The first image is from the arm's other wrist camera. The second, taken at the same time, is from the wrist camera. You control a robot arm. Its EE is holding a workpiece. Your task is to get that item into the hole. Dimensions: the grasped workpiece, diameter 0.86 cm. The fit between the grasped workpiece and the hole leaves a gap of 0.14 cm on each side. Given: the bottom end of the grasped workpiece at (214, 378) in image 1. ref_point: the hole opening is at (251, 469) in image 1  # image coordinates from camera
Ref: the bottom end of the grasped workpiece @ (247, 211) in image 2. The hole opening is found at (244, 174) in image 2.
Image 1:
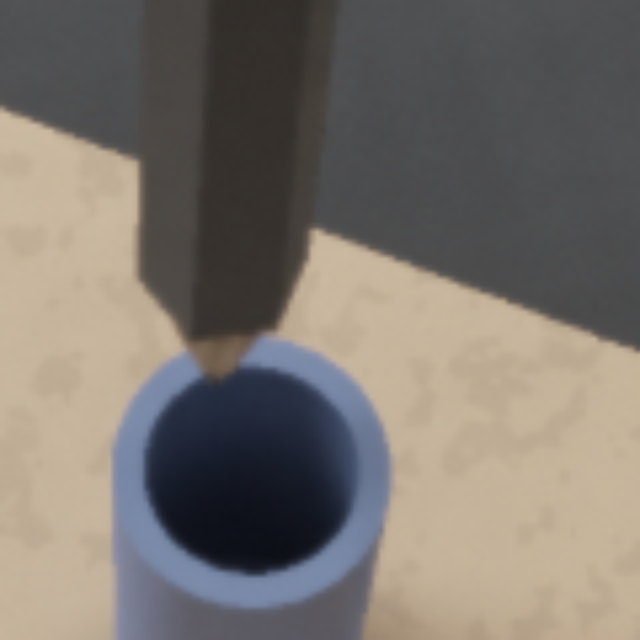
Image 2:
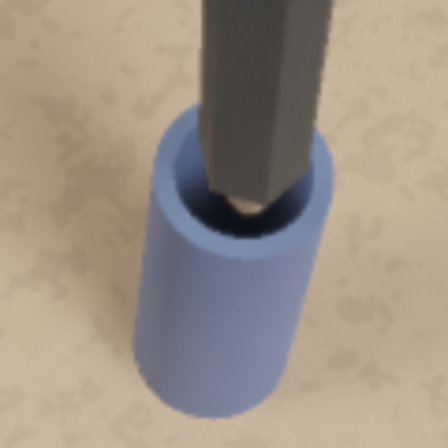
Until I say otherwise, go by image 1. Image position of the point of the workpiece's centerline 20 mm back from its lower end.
(227, 205)
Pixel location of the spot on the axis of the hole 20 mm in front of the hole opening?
(262, 342)
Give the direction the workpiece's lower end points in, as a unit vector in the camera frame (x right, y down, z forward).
[-0.01, 0.53, 0.85]
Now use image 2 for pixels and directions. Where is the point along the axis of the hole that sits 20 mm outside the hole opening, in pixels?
(265, 62)
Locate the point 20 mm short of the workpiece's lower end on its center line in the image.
(256, 120)
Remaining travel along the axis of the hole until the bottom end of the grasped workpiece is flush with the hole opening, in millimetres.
2.8 mm
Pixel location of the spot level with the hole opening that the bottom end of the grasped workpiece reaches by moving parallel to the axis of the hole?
(244, 225)
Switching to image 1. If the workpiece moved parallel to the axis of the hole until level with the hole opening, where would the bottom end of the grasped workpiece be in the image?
(213, 395)
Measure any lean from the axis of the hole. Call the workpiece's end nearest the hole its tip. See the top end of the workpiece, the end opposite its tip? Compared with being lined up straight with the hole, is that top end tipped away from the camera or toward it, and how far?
Away from the camera, 6 degrees.
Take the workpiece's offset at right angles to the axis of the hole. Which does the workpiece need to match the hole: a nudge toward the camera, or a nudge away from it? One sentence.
It needs a nudge toward the camera.
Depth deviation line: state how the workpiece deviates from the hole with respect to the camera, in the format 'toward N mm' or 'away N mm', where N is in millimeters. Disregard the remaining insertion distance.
away 3.9 mm
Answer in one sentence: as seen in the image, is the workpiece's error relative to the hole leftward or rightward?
Its error is leftward.
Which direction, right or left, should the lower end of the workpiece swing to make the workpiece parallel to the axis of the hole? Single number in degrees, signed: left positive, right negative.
0
